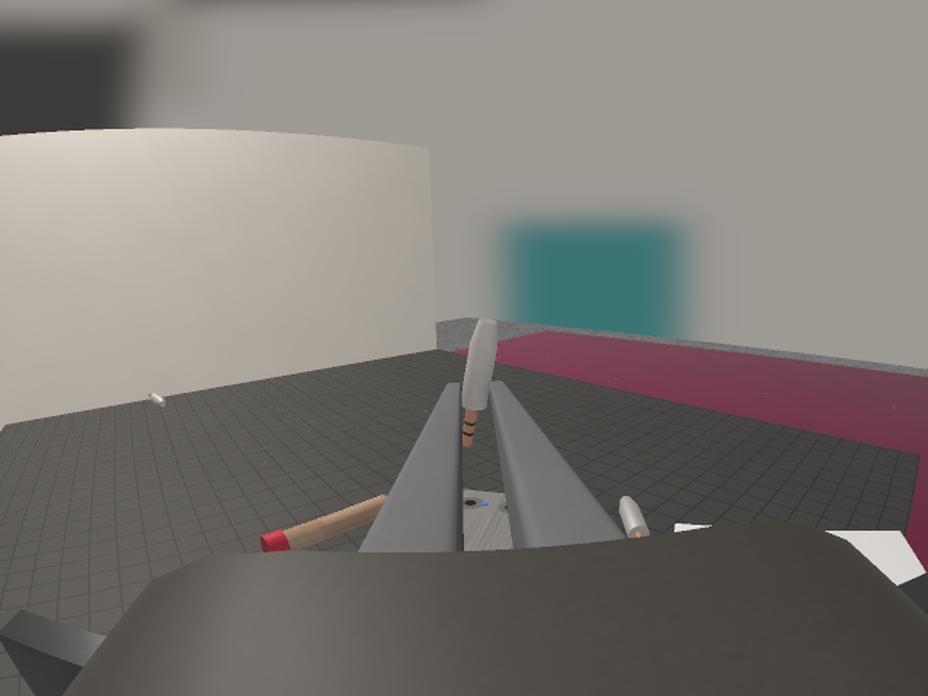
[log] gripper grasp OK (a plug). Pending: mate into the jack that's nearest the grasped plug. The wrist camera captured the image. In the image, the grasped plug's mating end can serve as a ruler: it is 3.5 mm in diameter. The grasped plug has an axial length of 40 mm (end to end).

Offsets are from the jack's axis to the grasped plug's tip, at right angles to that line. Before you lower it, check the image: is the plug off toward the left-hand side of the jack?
Yes
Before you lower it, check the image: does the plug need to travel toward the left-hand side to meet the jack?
No
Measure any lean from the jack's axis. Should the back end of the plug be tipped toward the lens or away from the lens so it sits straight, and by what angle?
Away from the lens, 8°
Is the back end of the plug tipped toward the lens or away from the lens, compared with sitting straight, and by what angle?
Toward the lens, 8°
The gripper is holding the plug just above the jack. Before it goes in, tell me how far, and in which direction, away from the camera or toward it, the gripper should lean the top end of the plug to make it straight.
8 degrees, away from the camera
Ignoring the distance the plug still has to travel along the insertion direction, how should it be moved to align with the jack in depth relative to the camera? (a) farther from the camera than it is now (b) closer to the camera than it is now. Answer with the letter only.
b
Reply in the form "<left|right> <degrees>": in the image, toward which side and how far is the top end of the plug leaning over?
right 11
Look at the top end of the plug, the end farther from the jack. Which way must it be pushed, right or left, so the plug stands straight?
Left
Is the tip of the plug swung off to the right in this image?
No.
